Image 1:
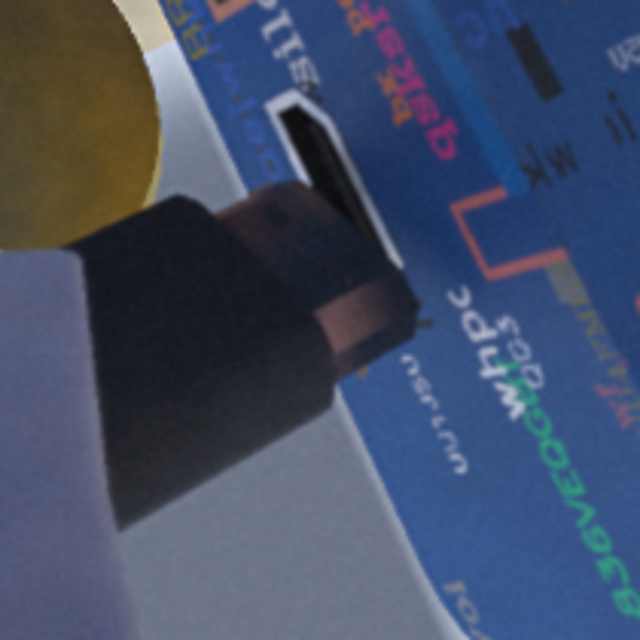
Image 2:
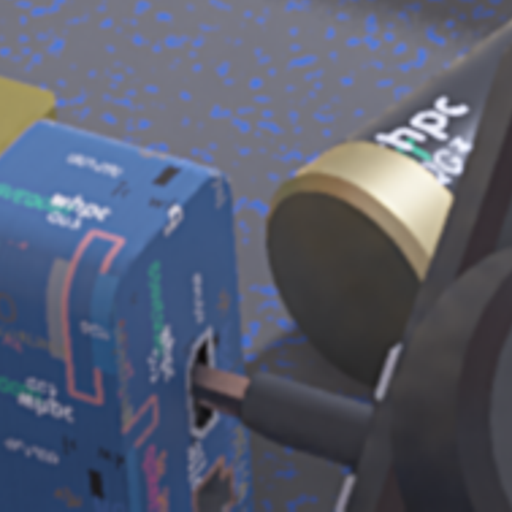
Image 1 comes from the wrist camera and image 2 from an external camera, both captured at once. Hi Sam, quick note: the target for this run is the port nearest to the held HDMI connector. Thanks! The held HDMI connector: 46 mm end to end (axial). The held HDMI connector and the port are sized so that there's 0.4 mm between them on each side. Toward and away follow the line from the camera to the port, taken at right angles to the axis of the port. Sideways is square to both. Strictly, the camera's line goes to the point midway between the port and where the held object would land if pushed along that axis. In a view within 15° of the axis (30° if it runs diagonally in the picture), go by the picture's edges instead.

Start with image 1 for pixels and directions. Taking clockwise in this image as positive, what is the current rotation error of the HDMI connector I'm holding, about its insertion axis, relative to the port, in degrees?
-40°
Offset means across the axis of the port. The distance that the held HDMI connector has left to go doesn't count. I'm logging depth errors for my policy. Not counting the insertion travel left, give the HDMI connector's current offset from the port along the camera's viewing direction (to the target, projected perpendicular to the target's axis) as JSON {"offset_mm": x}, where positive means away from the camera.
{"offset_mm": -2}
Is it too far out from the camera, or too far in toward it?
Too far in toward the camera, 2 mm.
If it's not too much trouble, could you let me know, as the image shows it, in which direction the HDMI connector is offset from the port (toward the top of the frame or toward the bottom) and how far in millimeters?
Toward the bottom of the frame, 3 mm
